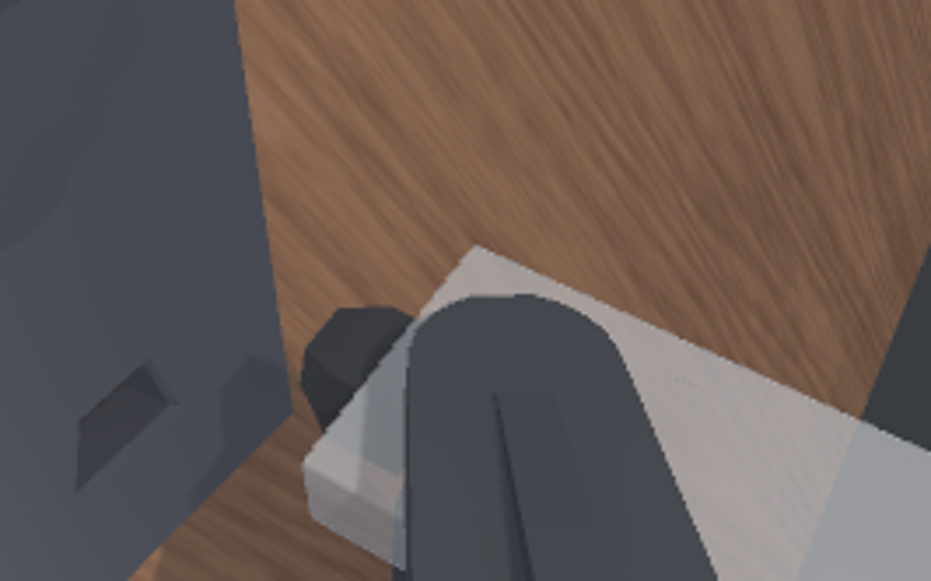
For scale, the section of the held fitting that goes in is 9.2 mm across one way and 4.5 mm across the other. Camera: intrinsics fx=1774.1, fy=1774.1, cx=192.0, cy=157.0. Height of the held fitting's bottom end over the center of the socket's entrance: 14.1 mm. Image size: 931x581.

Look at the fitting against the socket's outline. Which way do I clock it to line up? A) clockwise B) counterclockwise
A

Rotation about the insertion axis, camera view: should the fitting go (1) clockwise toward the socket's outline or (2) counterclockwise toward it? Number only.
1

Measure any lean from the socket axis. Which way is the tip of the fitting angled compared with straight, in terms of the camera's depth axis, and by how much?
Toward the camera, 7°

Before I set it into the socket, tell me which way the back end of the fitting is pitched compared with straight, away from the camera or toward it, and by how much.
Away from the camera by 7°

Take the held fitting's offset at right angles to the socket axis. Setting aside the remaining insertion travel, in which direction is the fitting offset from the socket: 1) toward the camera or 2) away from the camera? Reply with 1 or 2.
1

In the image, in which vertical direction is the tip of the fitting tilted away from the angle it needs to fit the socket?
Up
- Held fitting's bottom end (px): (323, 341)
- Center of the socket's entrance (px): (122, 422)
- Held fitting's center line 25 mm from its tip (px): (702, 535)
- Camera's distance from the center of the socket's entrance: 12.0 cm
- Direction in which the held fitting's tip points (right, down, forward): [-0.79, -0.37, 0.49]
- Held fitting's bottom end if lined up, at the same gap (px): (292, 497)
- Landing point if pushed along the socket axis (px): (148, 275)
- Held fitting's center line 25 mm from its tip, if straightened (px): (708, 486)
